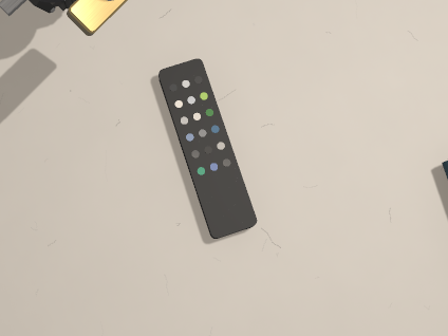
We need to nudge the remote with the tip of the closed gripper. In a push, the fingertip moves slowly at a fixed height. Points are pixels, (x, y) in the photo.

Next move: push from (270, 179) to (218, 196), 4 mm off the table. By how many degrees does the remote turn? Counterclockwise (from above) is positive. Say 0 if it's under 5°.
-24
